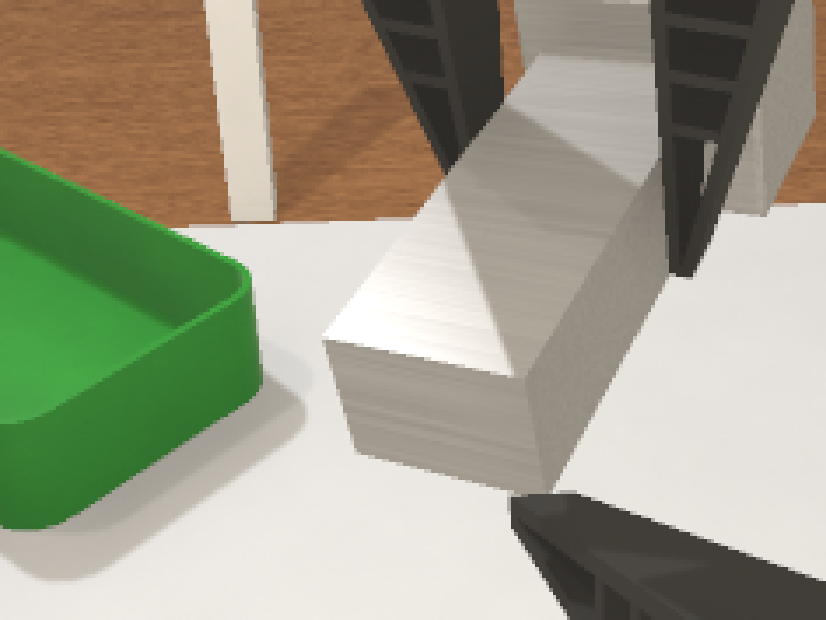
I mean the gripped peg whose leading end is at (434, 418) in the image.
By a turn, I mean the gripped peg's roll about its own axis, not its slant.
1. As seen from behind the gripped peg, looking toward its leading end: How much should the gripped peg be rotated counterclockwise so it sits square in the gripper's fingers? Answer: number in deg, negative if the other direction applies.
5
